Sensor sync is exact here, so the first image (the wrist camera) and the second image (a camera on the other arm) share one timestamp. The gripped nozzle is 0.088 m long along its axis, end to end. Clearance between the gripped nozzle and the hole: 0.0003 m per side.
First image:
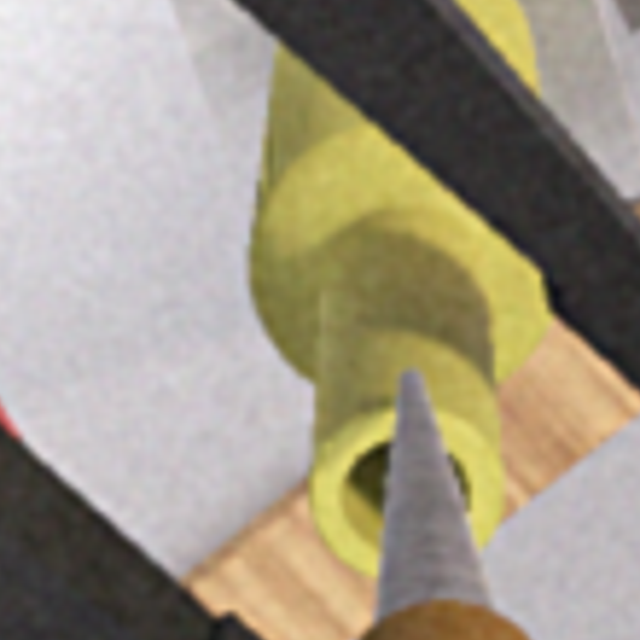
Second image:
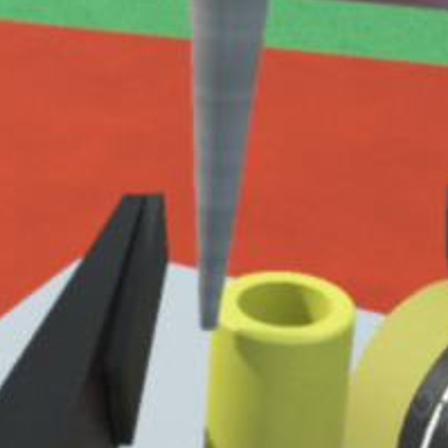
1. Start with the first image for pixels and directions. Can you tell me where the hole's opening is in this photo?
(406, 497)
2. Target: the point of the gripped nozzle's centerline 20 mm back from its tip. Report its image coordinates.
(423, 502)
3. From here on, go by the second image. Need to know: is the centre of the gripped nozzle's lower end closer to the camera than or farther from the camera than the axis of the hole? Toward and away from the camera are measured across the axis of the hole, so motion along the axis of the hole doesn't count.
Closer
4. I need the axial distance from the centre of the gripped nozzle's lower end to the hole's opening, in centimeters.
0.02
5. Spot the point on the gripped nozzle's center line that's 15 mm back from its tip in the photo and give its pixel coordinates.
(218, 180)
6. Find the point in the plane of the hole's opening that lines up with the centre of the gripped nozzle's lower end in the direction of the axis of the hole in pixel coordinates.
(208, 328)
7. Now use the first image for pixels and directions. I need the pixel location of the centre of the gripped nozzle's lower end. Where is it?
(411, 380)
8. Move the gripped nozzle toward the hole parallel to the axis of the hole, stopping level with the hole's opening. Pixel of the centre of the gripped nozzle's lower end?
(411, 379)
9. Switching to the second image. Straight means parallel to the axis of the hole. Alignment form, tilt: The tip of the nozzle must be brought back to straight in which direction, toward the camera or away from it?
The tip must be brought back 3° away from the camera.
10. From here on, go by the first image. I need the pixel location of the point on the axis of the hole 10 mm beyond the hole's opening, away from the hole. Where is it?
(406, 555)
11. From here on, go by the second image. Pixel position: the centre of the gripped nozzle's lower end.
(208, 327)
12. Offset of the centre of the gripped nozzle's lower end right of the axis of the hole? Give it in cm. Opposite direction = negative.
-0.74
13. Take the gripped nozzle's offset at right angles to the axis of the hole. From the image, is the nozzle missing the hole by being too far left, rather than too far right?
Yes
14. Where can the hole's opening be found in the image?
(284, 303)
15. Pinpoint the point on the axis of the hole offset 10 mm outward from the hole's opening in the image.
(292, 213)
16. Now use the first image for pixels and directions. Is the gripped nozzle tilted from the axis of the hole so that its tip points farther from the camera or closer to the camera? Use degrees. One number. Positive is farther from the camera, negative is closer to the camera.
-2
